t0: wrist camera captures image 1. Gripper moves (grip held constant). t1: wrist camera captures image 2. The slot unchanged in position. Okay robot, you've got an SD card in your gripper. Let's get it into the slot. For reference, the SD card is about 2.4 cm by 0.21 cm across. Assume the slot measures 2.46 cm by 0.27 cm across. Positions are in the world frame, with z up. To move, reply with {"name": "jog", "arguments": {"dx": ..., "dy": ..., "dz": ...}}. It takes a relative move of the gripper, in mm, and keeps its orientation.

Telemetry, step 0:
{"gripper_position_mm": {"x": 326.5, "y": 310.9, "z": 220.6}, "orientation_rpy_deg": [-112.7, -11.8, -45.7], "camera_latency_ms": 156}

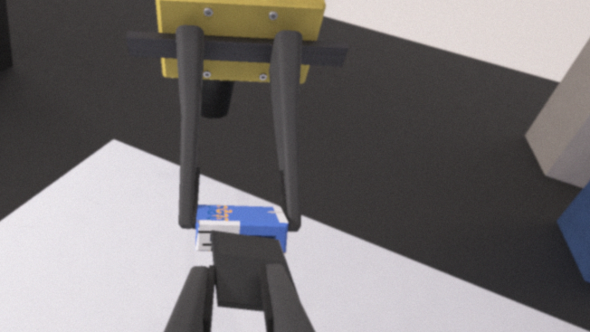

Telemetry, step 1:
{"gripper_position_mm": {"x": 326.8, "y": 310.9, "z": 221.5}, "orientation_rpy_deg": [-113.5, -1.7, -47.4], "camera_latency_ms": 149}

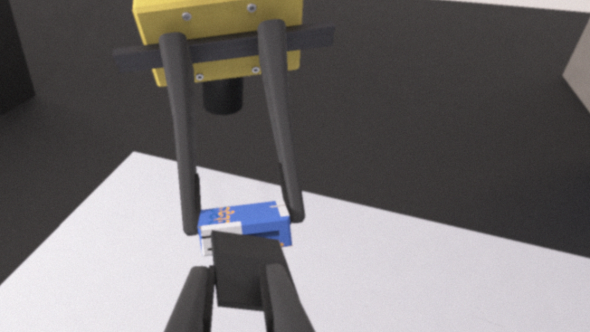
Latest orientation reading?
[-113.5, -1.7, -47.4]
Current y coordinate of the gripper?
310.9
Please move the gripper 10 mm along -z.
{"name": "jog", "arguments": {"dx": 0.0, "dy": 0.0, "dz": -10.0}}
